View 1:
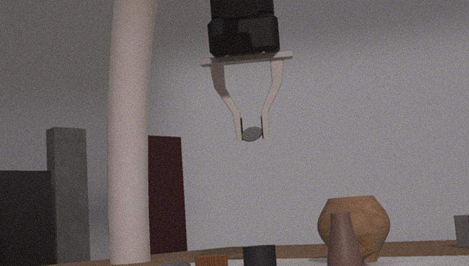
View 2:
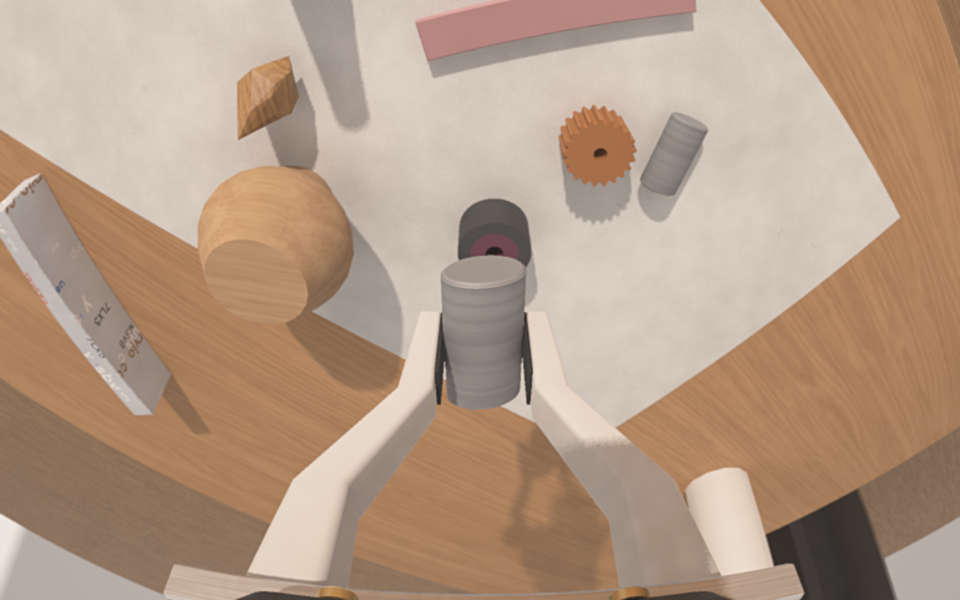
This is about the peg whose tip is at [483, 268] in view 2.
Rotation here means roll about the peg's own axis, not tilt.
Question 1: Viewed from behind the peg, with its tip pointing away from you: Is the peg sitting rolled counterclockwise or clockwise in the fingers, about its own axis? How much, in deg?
14 degrees clockwise
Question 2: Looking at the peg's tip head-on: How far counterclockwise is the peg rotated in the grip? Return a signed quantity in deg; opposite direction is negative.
14
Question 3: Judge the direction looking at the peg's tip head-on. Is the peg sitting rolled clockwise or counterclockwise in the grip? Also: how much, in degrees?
14 degrees counterclockwise
